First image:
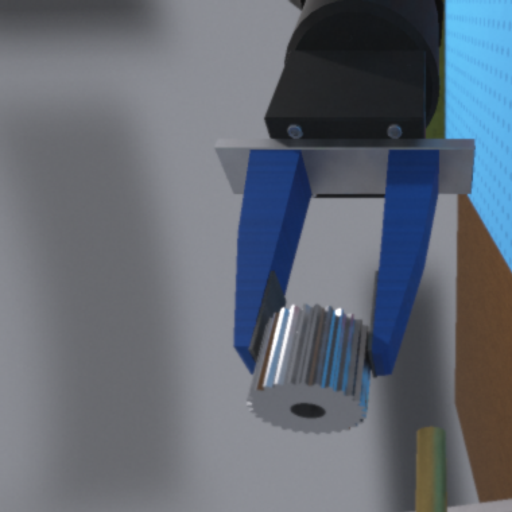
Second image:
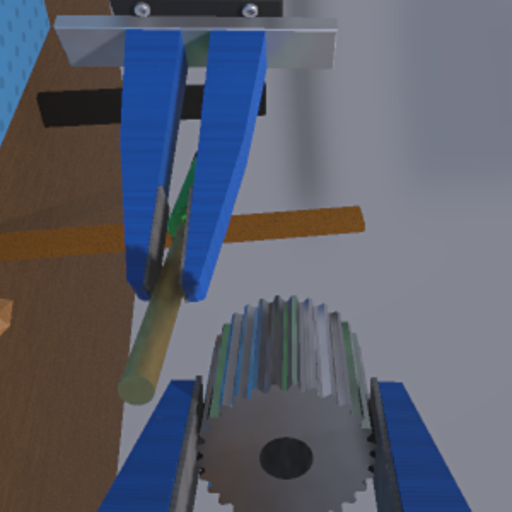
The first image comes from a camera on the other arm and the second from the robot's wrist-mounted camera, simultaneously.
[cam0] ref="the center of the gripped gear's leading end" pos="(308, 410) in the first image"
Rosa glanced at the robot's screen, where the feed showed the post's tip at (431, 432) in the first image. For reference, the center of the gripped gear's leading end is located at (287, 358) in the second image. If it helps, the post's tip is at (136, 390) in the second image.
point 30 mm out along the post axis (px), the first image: (431, 335)
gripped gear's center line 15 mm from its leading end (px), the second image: (286, 423)

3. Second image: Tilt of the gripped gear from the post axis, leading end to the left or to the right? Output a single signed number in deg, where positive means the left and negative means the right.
0.0

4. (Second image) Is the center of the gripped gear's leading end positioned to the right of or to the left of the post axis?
right

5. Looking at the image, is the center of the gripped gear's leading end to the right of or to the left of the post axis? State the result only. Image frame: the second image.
right

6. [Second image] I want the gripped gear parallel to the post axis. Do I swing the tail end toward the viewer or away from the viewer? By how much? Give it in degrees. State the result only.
0.0 degrees
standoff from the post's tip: 1.6 mm

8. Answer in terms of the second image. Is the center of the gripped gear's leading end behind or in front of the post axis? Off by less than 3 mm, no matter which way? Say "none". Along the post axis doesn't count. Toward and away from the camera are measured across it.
in front

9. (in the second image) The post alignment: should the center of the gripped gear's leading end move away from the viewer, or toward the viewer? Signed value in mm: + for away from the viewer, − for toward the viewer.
+14.2
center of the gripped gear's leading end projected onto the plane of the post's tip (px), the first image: (306, 417)
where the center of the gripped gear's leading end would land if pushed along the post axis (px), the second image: (287, 352)
